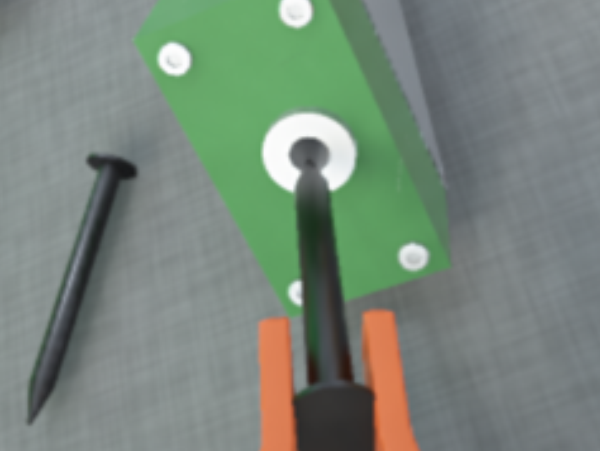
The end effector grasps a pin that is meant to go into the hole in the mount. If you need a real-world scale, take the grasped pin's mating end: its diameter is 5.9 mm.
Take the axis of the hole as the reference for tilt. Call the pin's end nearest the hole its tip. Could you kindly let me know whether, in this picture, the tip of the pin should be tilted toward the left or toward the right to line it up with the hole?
The tip should be tilted toward the right.
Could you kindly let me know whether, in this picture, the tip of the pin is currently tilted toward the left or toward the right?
The tip is tilted toward the left.
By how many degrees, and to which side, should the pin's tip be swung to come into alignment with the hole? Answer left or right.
7 degrees, right
